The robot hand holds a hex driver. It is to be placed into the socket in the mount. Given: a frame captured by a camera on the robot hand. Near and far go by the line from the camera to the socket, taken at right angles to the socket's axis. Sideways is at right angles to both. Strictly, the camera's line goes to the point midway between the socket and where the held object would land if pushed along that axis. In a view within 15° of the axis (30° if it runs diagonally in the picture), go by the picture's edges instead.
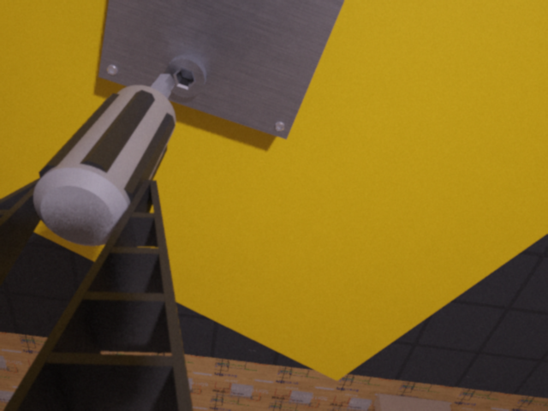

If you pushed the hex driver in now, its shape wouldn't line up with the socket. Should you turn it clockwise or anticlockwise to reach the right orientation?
Turn it clockwise.
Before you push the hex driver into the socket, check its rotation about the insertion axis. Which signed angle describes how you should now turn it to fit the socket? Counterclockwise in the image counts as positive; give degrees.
-19.4°
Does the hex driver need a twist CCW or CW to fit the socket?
It needs a 19.4° twist CW.
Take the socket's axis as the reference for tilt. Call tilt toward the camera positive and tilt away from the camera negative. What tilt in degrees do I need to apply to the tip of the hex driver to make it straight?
+2.0°
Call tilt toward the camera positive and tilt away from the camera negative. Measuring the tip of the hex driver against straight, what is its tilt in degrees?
-2.0°
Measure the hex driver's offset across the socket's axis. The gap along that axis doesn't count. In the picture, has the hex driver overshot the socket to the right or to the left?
It has overshot to the left.
